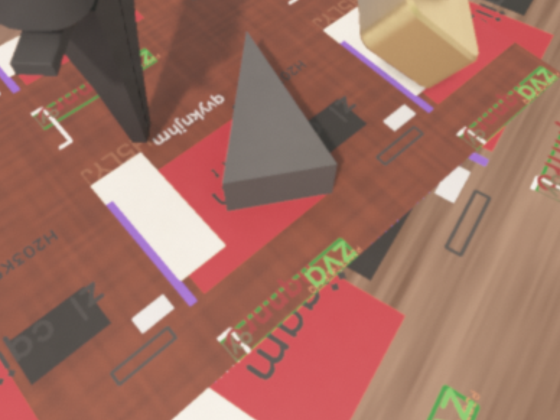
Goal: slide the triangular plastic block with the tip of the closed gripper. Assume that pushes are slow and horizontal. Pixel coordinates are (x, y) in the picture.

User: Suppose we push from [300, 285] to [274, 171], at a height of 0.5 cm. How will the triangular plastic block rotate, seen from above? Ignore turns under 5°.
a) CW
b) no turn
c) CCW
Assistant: b
